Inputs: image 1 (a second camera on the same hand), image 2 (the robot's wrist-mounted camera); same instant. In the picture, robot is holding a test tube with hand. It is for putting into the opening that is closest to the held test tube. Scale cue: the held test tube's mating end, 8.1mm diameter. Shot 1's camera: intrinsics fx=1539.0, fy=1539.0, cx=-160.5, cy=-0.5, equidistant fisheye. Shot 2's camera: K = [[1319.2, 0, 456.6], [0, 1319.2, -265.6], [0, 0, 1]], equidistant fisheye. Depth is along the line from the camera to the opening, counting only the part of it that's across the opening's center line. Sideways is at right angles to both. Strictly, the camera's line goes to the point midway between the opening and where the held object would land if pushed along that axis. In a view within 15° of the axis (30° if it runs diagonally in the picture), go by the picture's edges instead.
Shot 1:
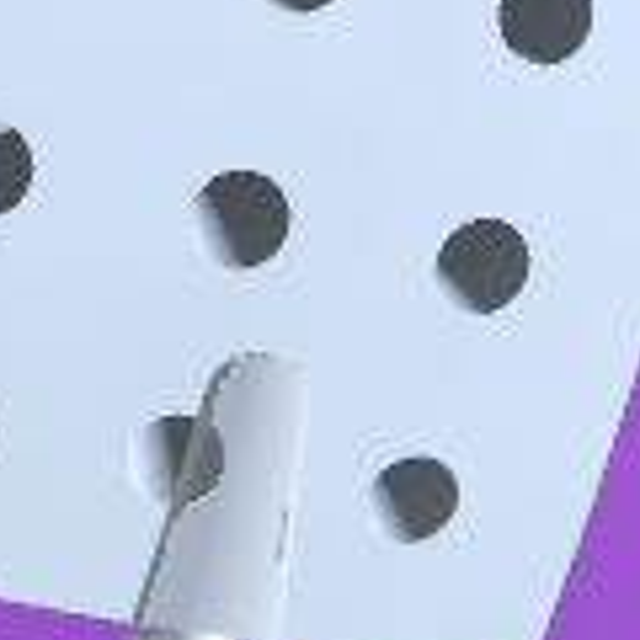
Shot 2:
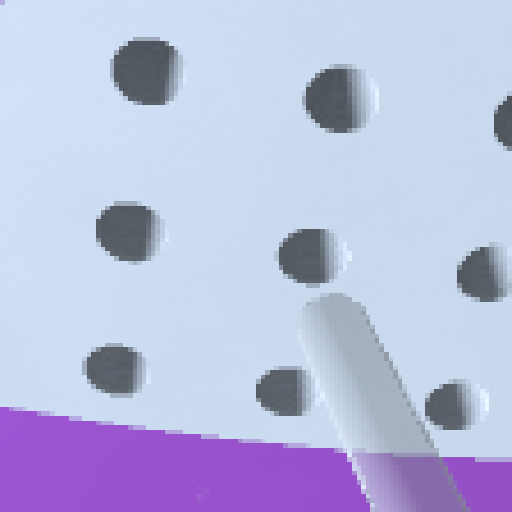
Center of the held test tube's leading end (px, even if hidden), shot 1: [258, 397]
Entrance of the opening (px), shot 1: [239, 220]
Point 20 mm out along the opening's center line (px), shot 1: [273, 283]
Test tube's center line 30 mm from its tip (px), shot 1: [218, 576]
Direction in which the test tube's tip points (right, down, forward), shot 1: [0.33, -0.11, 0.94]
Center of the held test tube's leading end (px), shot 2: [329, 320]
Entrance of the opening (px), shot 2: [313, 256]
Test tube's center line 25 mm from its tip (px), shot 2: [396, 462]
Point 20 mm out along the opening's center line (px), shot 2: [319, 349]
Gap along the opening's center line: 24.5 mm
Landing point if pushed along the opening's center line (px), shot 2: [320, 207]
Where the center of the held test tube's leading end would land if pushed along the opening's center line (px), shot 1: [220, 302]
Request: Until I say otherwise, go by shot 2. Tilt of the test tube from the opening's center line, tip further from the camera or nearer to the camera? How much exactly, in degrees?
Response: Further, 0.2°
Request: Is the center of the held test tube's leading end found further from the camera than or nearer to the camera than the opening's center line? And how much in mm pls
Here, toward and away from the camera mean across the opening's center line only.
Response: Nearer, 7.8 mm
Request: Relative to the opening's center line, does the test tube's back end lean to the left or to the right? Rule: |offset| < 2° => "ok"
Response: Right
